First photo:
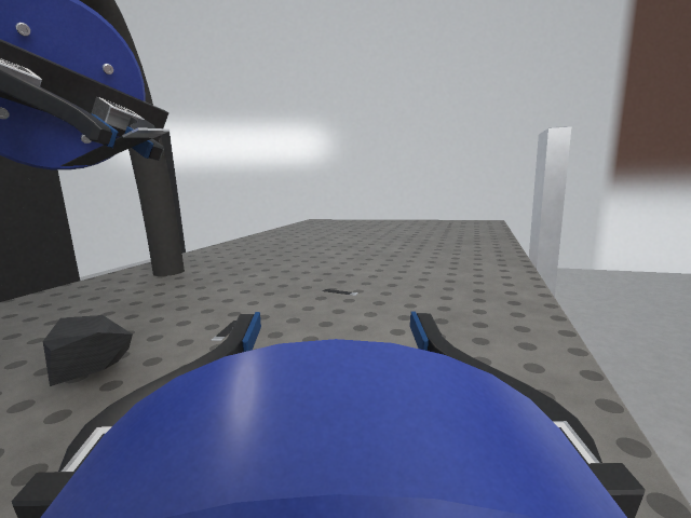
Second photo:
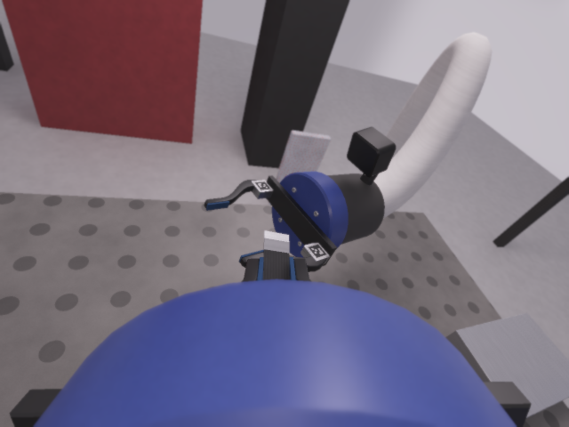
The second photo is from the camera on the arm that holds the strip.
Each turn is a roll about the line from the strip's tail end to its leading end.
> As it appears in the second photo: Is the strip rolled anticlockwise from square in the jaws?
no
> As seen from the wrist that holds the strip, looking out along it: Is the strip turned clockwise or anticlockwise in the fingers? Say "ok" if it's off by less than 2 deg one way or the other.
clockwise
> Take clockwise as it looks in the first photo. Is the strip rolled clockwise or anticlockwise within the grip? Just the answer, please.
anticlockwise
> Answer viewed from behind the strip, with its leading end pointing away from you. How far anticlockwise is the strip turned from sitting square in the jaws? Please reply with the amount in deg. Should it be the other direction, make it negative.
-19
